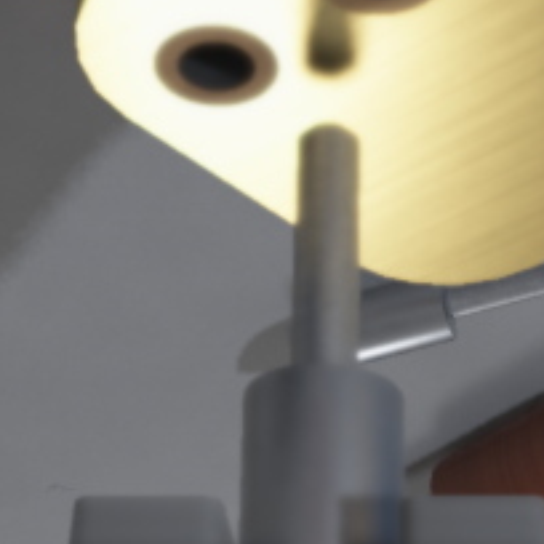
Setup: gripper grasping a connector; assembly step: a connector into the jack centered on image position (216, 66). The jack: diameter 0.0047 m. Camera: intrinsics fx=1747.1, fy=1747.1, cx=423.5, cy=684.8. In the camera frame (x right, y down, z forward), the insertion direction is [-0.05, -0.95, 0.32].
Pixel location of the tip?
(328, 134)

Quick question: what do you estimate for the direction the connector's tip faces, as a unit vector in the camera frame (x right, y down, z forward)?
[0.00, -0.96, 0.29]

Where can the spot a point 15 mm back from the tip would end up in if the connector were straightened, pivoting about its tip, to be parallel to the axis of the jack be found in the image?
(336, 350)

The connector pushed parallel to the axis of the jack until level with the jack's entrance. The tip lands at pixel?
(327, 99)

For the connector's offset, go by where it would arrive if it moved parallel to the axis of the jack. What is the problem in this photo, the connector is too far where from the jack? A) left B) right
B

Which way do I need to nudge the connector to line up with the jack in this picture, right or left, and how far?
Left, 6.7 mm

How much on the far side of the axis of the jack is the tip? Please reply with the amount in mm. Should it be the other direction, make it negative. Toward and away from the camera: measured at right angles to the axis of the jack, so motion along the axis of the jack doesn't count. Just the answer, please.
+3.1

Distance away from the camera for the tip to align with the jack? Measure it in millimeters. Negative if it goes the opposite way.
-3.1

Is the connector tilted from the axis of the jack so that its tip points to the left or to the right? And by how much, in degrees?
3° right

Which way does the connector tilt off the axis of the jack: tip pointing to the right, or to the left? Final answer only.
right

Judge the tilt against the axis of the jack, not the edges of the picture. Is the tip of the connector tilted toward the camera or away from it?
toward

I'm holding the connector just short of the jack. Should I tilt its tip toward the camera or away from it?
Away from the camera.
